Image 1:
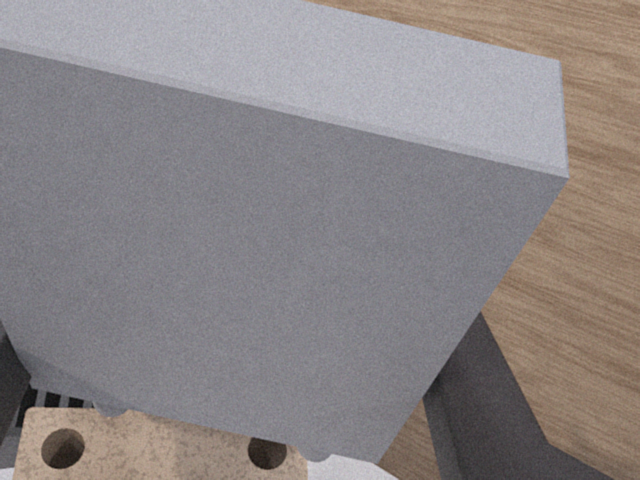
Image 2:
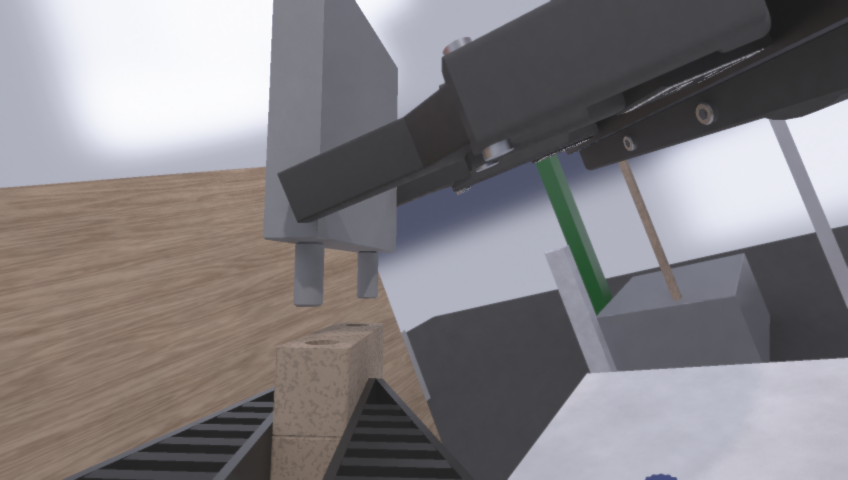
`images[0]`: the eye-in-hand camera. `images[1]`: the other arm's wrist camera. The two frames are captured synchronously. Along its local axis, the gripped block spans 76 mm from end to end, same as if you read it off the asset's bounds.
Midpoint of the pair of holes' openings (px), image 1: (167, 449)
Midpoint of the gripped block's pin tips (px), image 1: (214, 422)
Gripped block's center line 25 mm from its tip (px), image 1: (219, 352)
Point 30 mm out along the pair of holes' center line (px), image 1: (165, 372)
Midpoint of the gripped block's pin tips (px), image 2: (342, 301)
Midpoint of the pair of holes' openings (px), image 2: (342, 332)
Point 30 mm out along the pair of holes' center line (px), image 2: (346, 208)
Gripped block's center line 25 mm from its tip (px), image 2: (344, 206)
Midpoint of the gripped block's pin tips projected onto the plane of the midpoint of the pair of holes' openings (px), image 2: (341, 328)
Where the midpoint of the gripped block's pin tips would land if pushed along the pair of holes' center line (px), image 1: (212, 437)
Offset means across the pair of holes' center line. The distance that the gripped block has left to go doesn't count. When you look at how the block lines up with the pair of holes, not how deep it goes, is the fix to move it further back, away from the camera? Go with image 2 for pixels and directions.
No
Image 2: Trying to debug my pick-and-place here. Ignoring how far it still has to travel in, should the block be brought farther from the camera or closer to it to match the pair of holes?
Closer
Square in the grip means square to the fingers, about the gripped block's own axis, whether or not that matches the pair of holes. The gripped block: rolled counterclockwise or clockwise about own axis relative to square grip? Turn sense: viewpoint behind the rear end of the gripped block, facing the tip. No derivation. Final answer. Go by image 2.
Clockwise
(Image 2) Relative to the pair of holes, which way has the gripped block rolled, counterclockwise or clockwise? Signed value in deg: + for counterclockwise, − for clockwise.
-12.4
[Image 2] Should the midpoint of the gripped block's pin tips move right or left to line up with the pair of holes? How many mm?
0 mm
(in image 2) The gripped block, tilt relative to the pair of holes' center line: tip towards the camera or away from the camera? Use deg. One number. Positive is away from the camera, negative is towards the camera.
+1.0
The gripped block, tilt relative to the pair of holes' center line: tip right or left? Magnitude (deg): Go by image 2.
0.5 degrees right
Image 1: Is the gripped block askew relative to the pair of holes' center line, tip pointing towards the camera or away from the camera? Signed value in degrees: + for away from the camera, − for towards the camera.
-0.2
